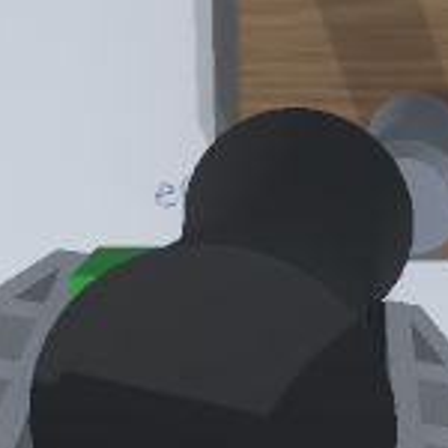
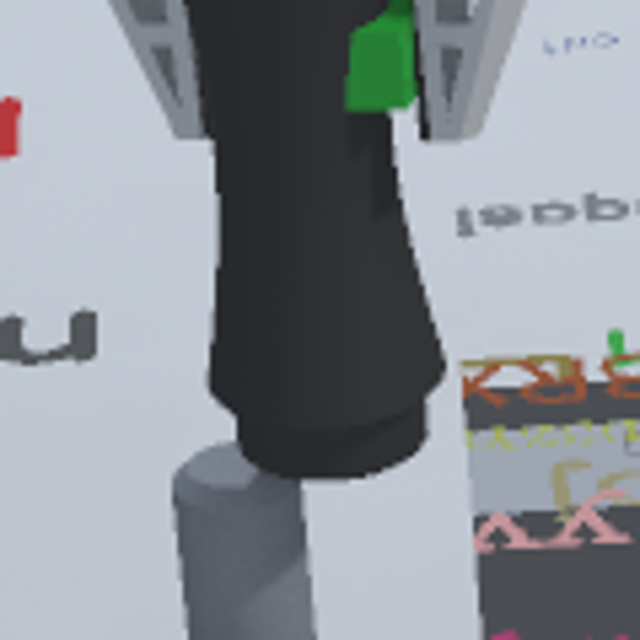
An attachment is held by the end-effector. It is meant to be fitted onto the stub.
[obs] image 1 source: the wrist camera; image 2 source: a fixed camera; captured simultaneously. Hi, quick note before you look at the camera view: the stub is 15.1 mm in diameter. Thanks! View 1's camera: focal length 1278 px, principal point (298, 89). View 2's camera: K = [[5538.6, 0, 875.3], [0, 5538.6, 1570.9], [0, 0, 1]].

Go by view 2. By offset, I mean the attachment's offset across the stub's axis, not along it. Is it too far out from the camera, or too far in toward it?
Too far in toward the camera, 4 mm.
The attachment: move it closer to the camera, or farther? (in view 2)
Farther
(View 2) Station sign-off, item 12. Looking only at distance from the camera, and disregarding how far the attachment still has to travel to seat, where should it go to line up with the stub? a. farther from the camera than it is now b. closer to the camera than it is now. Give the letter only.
a
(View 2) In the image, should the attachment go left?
Yes
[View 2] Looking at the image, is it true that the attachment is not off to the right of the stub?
No
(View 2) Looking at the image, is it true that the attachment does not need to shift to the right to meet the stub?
Yes
